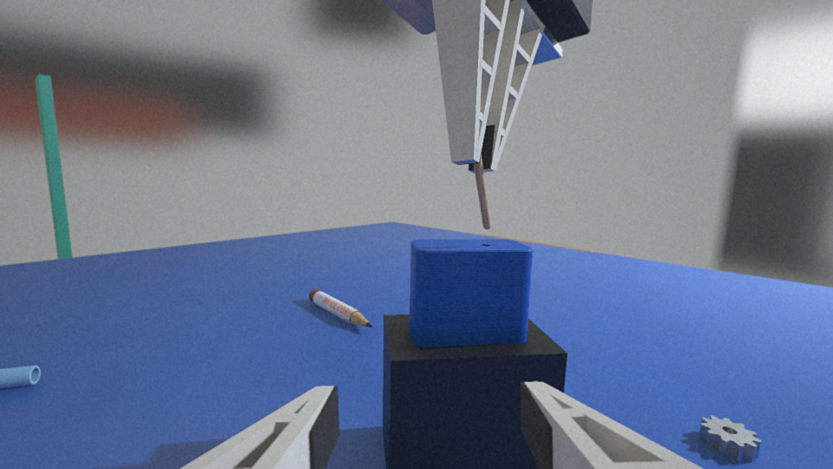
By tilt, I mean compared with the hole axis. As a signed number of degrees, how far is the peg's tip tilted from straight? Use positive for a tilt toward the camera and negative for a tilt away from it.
-18.3°
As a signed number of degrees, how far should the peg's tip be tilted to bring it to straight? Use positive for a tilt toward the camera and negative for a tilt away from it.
+18.3°
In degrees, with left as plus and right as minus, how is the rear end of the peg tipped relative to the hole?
+10.6°
